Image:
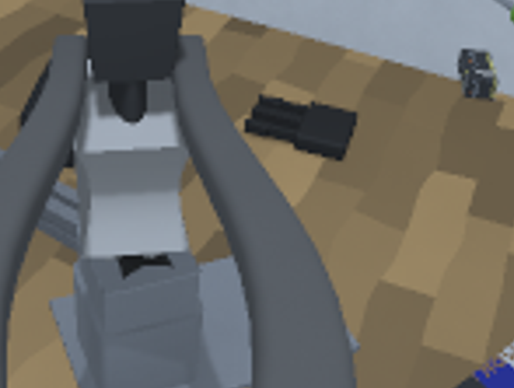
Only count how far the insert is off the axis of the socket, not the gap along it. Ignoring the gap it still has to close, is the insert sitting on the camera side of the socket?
Yes

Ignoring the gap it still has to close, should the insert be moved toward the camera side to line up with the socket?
No

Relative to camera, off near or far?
Near

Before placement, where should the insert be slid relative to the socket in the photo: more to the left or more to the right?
It should be slid more to the right.

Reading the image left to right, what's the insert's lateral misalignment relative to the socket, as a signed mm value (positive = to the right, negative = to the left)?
-2.7 mm

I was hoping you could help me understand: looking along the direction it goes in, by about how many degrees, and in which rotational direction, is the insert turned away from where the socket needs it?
12° clockwise

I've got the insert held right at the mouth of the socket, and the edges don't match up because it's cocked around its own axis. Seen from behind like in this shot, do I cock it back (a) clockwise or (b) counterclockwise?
b

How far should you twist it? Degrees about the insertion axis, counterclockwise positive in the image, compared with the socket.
+12
